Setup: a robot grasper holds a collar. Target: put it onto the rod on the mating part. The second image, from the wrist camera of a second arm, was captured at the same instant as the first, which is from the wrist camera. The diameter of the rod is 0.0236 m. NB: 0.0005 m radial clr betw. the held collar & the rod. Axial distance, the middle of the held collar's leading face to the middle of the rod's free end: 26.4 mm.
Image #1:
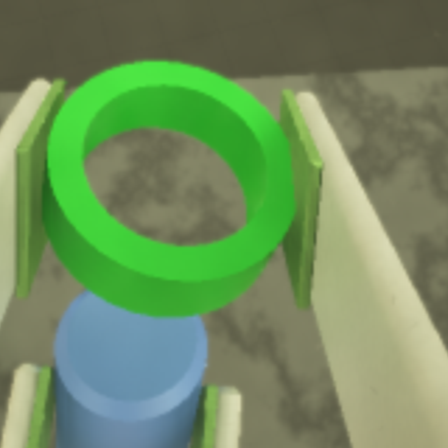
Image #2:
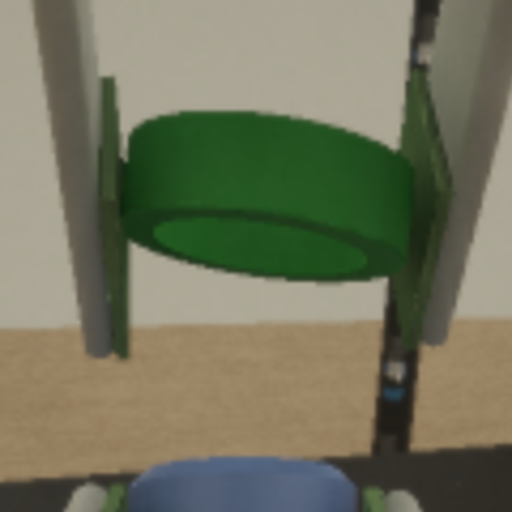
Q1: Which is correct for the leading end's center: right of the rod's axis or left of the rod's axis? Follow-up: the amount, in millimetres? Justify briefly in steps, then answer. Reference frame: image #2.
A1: Leading end at x=260, y=249, rod at x=241, y=472
Gap along the axis ≈ 26.4 mm
Pushed straight on, it lands at x=261, y=479
Its miss has a component of 19.9 px right
Scale that way ≈ 9.42 px/mm
Offset = 19.9 / 9.42 = 2.1 mm
Answer: right, 2.1 mm
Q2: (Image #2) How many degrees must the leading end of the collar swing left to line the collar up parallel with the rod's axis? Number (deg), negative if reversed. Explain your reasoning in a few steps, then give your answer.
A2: Leading end at x=260, y=249
10 mm back along its center line: x=271, y=164
If it were straight, that would be at x=259, y=167
The difference has a component of 12.3 px right
At about 8.69 px/mm, that's 12.3 / 8.69 = 1.4 mm
Its rear end leans asin(1.4 / 10) = 8° that way, so its leading end points left
Answer: -8
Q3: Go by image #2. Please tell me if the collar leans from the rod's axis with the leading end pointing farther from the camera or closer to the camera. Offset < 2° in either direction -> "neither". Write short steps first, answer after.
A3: Leading end at x=260, y=249
10 mm back along its center line: x=271, y=164
If it were straight, that would be at x=259, y=167
The difference has a component of 4.7 px closer to the camera
At about 3.67 px/mm, that's 4.7 / 3.67 = 1.3 mm
Its rear end leans asin(1.3 / 10) = 7° that way, so its leading end points farther from the camera
Answer: farther
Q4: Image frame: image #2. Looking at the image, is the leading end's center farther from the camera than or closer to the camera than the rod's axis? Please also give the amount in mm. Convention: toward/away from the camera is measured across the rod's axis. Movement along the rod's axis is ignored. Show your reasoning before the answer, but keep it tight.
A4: Image #2: leading end at x=260, y=249, rod at x=241, y=472
Image #1: leading end at x=161, y=199, rod at x=132, y=335
Let g be the gap along the axis, d the offset away from image #2's camera, and s the offset to the right in image #2
s ≈ 2.1 mm
In image #2 it looks 25.3 mm out along the axis: 0.99 g - 0.16 d = 25.3
In image #1 it looks 17.3 mm out along the axis: 0.51 g + 0.86 d - 0.04 s = 17.3
Solving: g = 26.3 mm, d = 4.6 mm
Answer: farther, 4.6 mm
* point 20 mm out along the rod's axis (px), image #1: x=139, y=254
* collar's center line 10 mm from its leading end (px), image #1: x=176, y=158
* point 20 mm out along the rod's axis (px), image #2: x=241, y=290
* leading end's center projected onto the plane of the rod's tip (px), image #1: x=149, y=310
